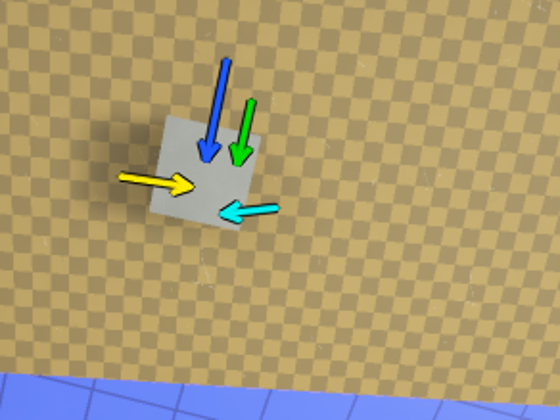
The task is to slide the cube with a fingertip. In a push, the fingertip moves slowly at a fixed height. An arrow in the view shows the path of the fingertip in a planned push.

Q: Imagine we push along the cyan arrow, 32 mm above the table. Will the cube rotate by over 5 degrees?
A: Yes
